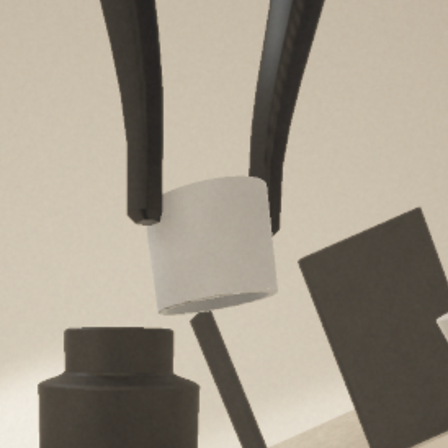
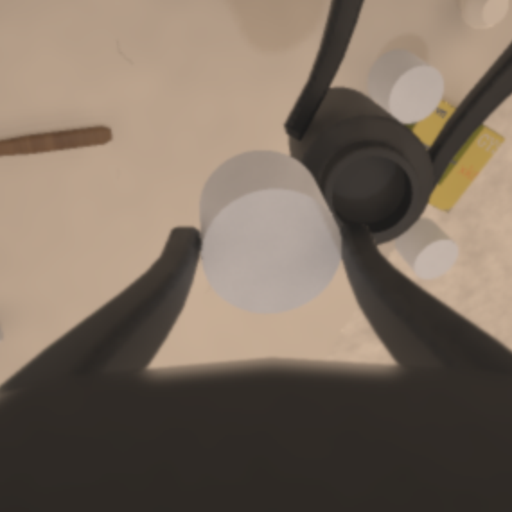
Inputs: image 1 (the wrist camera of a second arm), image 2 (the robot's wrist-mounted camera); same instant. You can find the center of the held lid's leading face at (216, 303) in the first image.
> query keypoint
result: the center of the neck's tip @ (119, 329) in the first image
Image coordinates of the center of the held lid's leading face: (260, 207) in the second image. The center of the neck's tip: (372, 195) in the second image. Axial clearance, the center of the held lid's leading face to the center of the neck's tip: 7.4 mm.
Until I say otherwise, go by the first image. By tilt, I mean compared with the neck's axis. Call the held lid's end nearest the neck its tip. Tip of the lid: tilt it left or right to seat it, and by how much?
Left by 9°

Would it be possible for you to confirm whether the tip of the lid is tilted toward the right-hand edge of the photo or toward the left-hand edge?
It is tilted toward the right-hand edge.

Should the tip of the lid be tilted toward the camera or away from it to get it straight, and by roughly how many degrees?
Away from the camera, 2°

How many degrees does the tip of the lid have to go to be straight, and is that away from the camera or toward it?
2°, away from the camera

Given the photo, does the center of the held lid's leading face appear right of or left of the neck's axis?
Right

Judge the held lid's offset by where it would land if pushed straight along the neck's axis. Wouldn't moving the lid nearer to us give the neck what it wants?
Yes

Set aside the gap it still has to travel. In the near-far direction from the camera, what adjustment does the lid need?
Move it nearer the camera.
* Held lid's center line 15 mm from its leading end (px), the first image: (209, 245)
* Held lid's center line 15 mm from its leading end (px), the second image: (266, 232)
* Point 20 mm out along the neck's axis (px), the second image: (385, 217)
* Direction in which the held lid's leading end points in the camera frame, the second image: [-0.11, -0.44, 0.89]
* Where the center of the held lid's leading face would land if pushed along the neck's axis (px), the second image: (260, 199)
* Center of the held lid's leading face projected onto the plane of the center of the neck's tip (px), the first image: (215, 332)

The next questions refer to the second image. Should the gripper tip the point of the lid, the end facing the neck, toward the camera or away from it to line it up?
Away from it

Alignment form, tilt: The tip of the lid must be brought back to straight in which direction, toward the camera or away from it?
The tip must be brought back 9° away from the camera.
